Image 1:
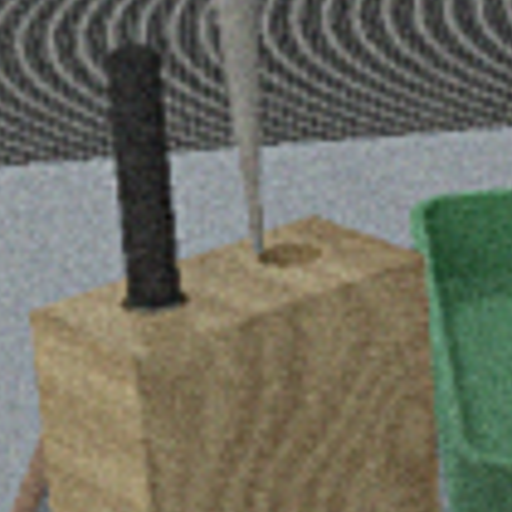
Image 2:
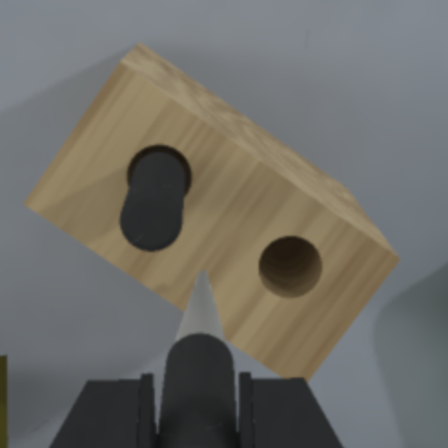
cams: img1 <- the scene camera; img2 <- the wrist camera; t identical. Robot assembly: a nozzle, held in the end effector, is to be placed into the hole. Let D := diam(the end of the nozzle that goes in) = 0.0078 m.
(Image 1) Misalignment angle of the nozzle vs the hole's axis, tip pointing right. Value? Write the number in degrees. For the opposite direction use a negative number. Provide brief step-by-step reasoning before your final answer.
Tip at [257, 250]
30 mm back along its center line: [242, 68]
If it were straight, that would be at [243, 67]
The difference has a component of 0.9 px left
At about 6.56 px/mm, that's 0.9 / 6.56 = 0.1 mm
Its rear end leans asin(0.1 / 30) = 0° that way
So: 0
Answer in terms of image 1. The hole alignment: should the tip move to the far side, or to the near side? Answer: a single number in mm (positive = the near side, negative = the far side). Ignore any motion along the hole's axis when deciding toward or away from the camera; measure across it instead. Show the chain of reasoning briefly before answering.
Image 1: tip at [257, 250], hole at [289, 254]
Image 2: tip at [202, 274], hole at [290, 267]
Let g be the gap along the axis, d the offset away from image 1's camera, and s the offset to the right in image 1
s ≈ -4.9 mm
In image 1 it looks 1.0 mm out along the axis: 0.94 g + 0.35 d = 1.0
In image 2 it looks -13.9 mm across the axis (right is positive): 1.0 d - 0.01 s = -13.9
Solving: g = 6.3 mm, d = -13.9 mm
So: -13.9
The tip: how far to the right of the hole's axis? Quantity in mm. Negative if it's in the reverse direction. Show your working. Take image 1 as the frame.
Tip at [257, 250], hole at [289, 254]
Gap along the axis ≈ 6.3 mm
Pushed straight in, it lands at [260, 288]
Its miss has a component of 31.0 px left
Scale that way ≈ 6.3 px/mm
Offset = 31.0 / 6.3 = 4.9 mm
So: -4.9
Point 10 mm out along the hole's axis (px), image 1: [284, 196]
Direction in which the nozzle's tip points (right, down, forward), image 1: [0.09, 0.92, 0.37]
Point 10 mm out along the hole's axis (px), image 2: [294, 280]
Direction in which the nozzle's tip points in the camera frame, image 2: [-0.01, -0.23, 0.97]
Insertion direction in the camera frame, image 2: [-0.02, -0.23, 0.97]
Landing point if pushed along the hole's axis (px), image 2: [202, 266]
